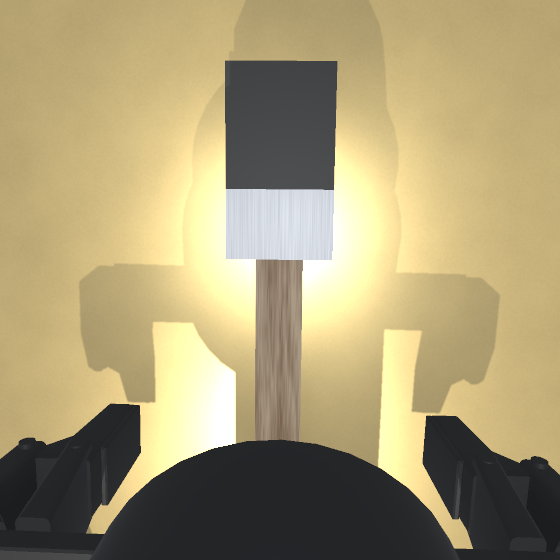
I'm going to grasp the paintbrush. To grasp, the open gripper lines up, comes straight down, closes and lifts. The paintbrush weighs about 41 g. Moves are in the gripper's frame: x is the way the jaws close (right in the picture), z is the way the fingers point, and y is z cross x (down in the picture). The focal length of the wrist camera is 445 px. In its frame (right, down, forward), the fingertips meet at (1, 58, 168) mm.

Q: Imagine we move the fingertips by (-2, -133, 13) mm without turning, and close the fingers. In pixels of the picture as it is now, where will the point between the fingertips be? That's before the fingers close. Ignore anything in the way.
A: (287, 73)

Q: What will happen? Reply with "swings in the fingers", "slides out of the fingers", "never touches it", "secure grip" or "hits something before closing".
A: secure grip
